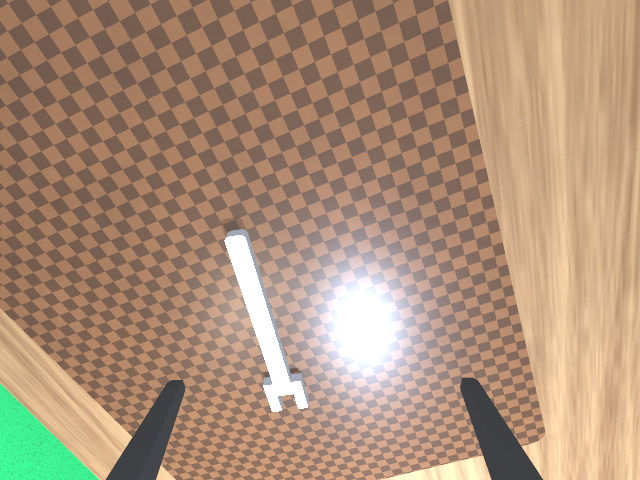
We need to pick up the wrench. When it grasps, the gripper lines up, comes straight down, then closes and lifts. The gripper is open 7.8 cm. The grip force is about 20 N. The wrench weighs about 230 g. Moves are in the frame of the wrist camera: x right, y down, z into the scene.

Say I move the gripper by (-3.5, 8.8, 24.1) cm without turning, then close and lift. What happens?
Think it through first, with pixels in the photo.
Open fingertips: (238, 382) and (324, 381)
Their height above the table: 0.4 cm
Way in: clear.
The fingers overlap it by 0.5 cm from their tips.
Width at the pads: 3.4 cm
Once gripped, the pads press on it about 5° from head-on.
Weight: about 230 g
Center of mass: (269, 338), 5.2 cm horizontally from the middle of where it's gripped
The pads can hold that.
Answer: It's held firmly, and lifts cleanly.

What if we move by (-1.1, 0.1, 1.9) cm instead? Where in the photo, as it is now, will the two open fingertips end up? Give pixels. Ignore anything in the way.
(171, 364) and (406, 362)

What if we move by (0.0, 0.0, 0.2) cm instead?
(186, 381) and (458, 379)

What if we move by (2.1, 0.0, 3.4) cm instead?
(271, 350) and (483, 348)

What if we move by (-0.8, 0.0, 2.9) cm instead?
(189, 354) and (408, 352)

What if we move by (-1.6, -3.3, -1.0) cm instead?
(109, 271) and (413, 268)
